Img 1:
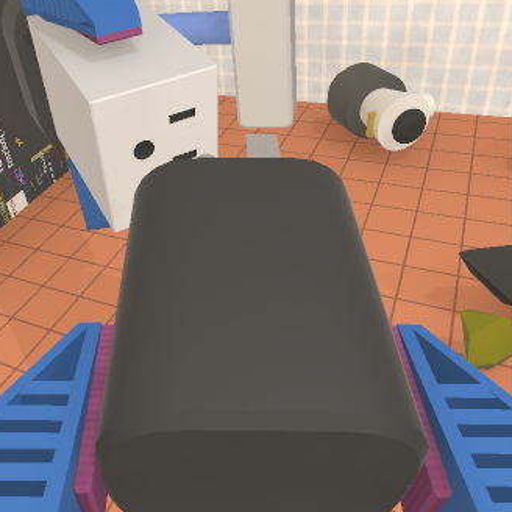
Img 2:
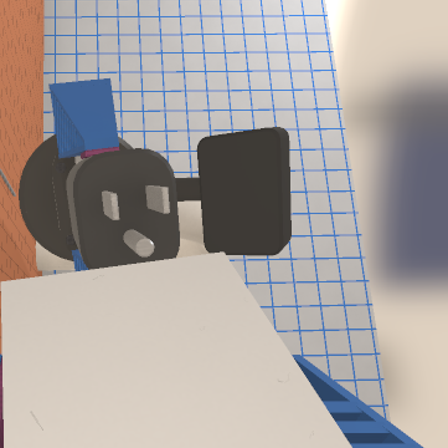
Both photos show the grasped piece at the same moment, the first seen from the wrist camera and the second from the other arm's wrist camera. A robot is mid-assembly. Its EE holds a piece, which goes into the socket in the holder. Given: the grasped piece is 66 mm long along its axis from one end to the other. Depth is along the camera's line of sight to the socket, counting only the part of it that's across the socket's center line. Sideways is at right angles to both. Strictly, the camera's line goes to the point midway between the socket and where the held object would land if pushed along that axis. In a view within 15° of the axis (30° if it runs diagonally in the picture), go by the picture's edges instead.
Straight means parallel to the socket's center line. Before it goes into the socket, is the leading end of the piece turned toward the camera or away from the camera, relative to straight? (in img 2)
toward
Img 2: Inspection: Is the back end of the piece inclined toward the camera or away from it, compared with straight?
The back end is inclined 28° away from the camera.
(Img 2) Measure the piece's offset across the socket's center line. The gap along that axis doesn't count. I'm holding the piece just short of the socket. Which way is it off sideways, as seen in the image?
Right.
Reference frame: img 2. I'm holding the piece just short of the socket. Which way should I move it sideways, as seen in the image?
Left.
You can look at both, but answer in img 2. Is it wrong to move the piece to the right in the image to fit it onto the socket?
Yes
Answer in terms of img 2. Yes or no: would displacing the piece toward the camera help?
No
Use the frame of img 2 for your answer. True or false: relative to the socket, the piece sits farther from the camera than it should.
False
